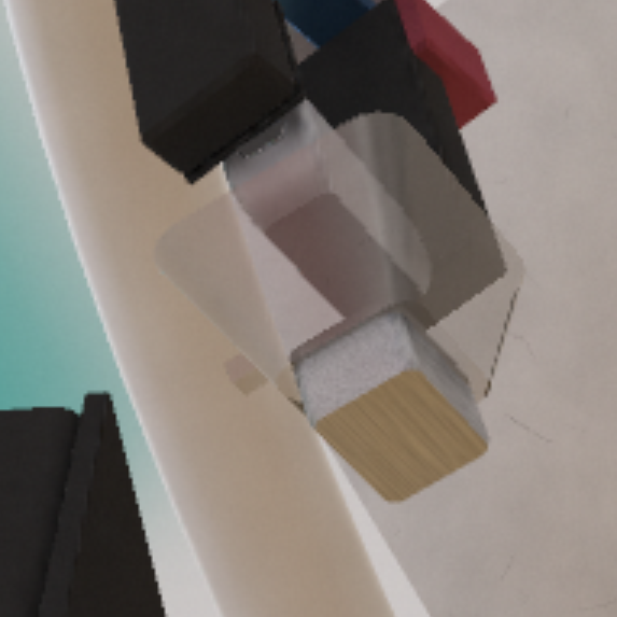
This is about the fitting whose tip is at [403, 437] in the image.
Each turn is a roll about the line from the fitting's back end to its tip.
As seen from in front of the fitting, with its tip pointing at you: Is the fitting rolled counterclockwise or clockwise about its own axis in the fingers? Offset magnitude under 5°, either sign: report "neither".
clockwise
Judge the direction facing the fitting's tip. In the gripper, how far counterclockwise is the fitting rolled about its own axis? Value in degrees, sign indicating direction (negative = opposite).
-8
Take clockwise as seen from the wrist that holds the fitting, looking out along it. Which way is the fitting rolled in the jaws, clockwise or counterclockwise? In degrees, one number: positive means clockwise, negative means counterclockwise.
-8
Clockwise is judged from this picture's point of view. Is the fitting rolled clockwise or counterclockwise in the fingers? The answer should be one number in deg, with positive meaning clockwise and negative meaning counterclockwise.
8
